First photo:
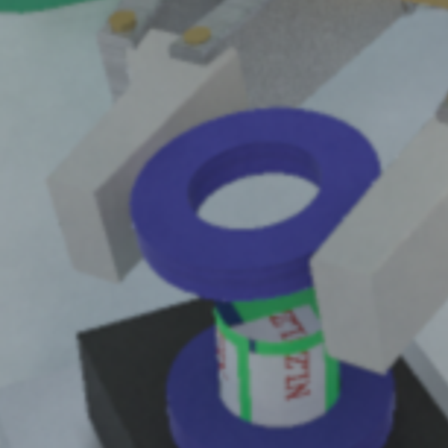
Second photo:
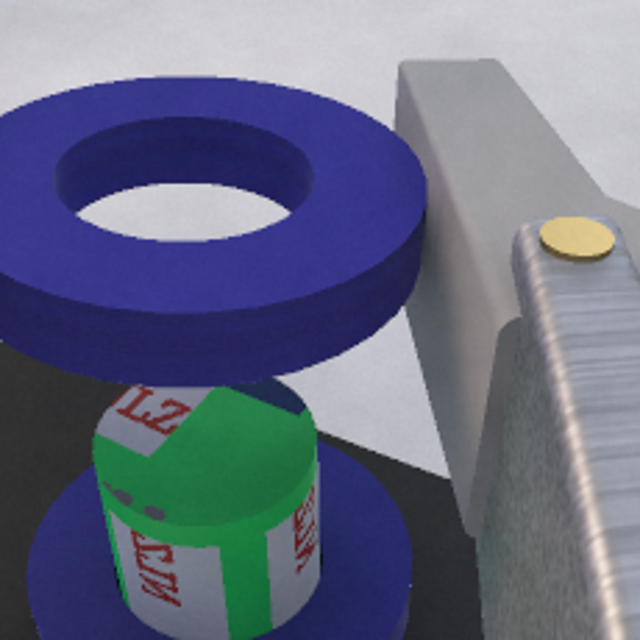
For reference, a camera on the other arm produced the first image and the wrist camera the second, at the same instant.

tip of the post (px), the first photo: [276, 301]
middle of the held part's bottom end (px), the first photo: [260, 216]
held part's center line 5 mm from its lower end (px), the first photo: [255, 190]
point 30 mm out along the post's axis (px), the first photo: [270, 142]
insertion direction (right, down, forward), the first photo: [0.05, 0.79, 0.61]
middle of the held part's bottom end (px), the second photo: [183, 243]
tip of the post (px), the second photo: [204, 440]
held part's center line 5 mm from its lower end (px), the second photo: [183, 188]
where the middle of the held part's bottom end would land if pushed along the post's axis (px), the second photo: [202, 410]
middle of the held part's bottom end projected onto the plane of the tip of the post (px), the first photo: [265, 314]
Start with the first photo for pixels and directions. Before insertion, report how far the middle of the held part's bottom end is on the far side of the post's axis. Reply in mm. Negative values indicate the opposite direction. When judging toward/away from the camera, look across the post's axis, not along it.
-3.1
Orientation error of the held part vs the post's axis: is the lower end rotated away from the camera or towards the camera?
away
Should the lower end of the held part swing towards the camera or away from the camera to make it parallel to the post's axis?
towards
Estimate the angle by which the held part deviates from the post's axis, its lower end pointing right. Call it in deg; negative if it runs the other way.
7
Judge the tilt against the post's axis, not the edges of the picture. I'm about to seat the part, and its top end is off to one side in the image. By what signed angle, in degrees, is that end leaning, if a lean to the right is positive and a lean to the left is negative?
-7°
